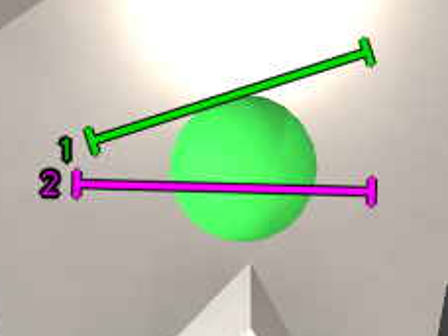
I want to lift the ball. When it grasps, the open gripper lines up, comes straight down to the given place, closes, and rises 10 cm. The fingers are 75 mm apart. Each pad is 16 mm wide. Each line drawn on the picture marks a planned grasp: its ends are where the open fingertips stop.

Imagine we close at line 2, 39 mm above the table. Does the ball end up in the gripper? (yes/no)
no
